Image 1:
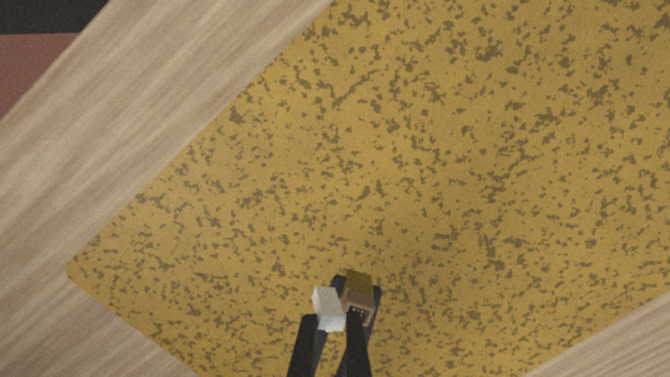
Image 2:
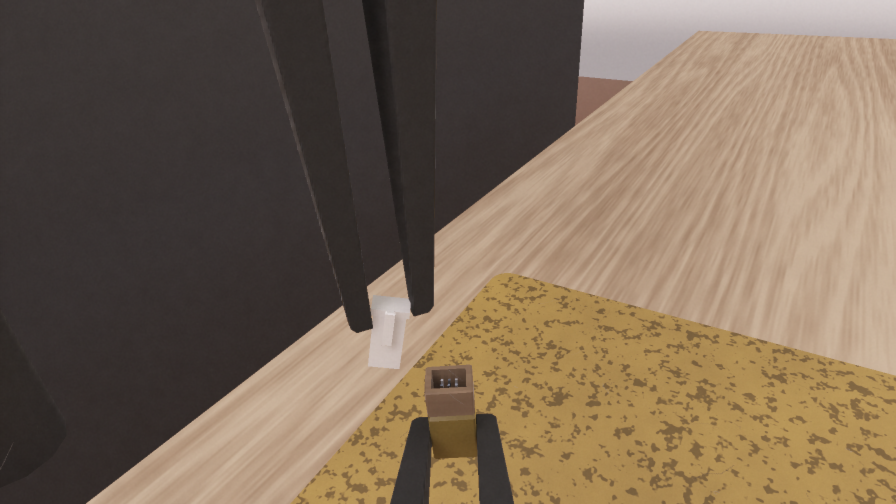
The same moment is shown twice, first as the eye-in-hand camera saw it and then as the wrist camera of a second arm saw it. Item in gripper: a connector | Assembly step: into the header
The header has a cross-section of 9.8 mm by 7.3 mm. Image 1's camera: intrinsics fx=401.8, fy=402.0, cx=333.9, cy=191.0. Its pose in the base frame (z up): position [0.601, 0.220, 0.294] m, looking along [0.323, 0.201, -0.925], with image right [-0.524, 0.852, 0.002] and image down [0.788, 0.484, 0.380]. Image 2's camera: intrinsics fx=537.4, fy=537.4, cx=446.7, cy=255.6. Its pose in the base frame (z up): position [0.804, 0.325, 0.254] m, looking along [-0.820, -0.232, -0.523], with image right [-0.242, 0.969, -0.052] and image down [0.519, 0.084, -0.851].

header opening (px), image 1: (357, 314)
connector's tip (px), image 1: (323, 292)
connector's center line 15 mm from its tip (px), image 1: (329, 314)
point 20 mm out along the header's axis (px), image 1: (359, 346)
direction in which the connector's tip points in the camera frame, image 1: [-0.21, -0.38, 0.90]
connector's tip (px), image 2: (384, 361)
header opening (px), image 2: (448, 378)
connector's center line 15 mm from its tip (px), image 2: (389, 319)
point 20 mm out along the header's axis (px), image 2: (442, 322)
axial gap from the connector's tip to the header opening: 0.0012 m
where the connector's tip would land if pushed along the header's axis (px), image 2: (384, 364)
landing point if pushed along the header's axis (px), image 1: (323, 290)
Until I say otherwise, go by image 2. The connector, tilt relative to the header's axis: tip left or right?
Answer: left
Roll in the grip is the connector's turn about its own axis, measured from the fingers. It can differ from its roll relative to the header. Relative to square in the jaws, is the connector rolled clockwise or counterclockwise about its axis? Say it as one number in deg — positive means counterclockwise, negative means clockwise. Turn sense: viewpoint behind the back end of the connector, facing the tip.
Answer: -20
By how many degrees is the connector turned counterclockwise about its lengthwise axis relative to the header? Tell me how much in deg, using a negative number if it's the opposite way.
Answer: 2
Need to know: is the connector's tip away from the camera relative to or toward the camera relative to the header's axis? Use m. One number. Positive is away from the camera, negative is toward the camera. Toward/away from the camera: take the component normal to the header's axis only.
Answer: 0.0102
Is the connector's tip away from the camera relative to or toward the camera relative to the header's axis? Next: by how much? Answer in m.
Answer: away, 0.0102 m
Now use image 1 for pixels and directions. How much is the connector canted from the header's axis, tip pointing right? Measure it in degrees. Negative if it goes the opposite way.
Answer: -14
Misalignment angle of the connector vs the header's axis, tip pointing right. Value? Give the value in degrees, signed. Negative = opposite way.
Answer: -14
